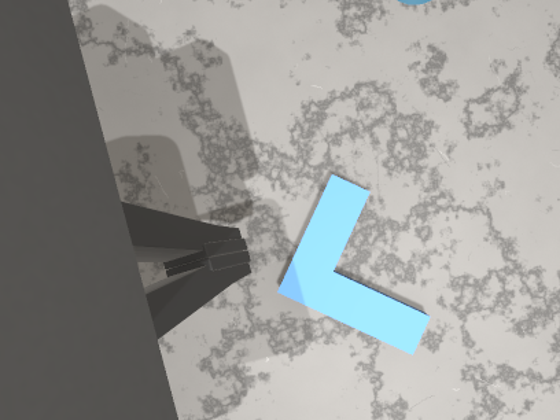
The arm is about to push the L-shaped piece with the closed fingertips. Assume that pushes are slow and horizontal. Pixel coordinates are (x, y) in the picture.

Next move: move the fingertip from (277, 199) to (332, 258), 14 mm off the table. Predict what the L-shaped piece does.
It slides along with almost no turn.
